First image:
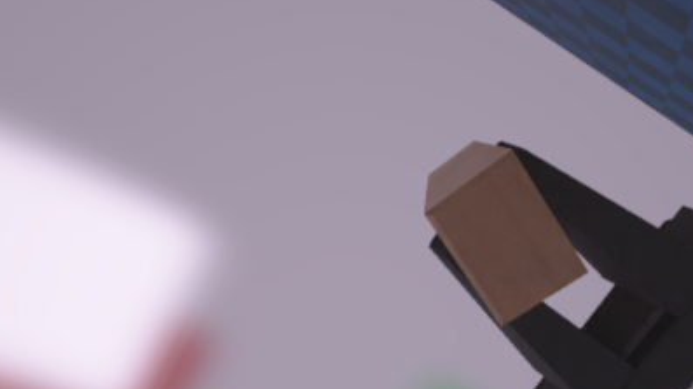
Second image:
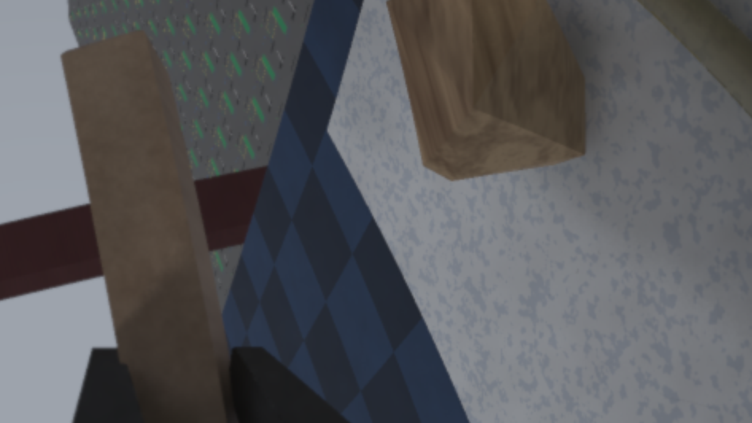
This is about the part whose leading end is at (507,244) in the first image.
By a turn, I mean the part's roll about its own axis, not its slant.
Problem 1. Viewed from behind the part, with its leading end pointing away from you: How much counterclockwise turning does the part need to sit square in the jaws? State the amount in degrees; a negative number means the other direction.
-20
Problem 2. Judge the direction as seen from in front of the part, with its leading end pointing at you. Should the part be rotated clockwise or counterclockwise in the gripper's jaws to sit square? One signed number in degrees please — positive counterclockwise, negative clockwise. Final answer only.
20
